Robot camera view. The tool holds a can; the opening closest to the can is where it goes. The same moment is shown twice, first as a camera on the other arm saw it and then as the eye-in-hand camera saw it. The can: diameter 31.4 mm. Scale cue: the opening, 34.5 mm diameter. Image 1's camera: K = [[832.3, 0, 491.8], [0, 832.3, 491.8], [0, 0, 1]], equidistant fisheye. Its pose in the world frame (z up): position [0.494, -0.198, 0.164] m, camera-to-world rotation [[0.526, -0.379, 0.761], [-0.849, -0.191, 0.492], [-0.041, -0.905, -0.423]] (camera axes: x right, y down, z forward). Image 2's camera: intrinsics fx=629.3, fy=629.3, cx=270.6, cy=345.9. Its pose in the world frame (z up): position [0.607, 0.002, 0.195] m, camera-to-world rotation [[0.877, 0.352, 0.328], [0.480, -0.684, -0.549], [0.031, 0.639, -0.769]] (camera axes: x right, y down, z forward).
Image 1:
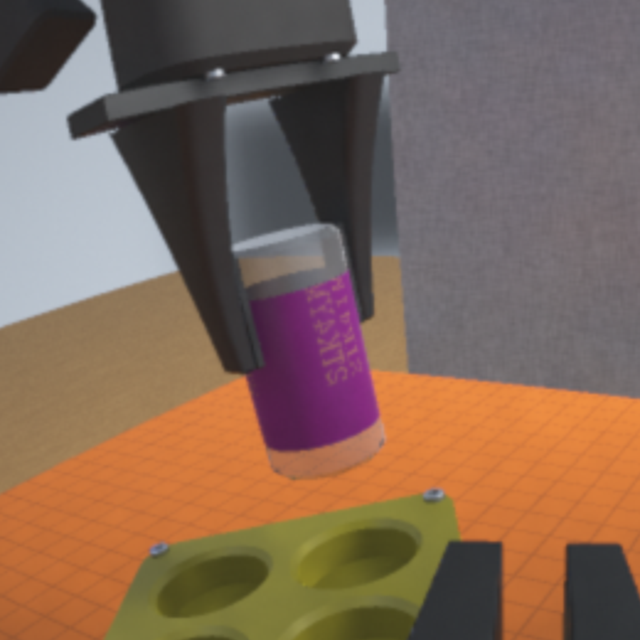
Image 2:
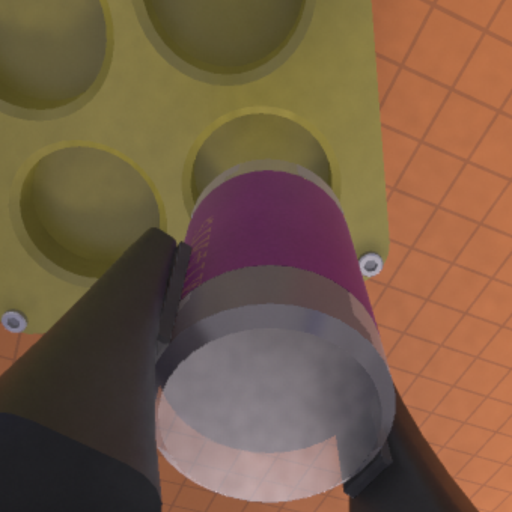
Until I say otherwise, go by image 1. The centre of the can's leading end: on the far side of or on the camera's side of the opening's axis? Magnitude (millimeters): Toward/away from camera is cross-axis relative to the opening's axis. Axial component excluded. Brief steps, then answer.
Image 1: leading end at (329, 457), opening at (354, 551)
Image 2: leading end at (267, 233), opening at (261, 189)
Let g be the gap along the axis, d the offset away from image 1's camera, and s the offset to the right in image 1
s ≈ -0.1 mm
In image 1 it looks 25.9 mm out along the axis: 0.89 g + 0.46 d = 25.9
In image 2 it looks 1.3 mm across the axis (right is positive): 0.94 d + 0.34 s = 1.3
Solving: g = 28.4 mm, d = 1.4 mm
Final answer: Far side, 1.4 mm

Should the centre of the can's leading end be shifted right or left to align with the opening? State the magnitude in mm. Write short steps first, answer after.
Leading end at (329, 457), opening at (354, 551)
Gap along the axis ≈ 28.4 mm
Pushed straight in, it lands at (354, 549)
Its miss has a component of 0.2 px left
Scale that way ≈ 3.58 px/mm
Offset = 0.2 / 3.58 = 0.1 mm
Final answer: Right, 0.1 mm

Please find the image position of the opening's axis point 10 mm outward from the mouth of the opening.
(346, 520)

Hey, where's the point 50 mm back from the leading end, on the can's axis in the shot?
(284, 274)

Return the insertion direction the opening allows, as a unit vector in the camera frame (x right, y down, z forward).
[0.16, 0.89, 0.43]

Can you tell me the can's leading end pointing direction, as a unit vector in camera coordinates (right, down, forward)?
[0.16, 0.89, 0.43]

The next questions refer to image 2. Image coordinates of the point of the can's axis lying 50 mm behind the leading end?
(269, 378)

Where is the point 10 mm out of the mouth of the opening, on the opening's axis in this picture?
(261, 204)

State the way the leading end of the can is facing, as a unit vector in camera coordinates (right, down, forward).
[-0.01, -0.54, 0.84]

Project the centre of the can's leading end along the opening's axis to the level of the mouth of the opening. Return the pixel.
(267, 187)
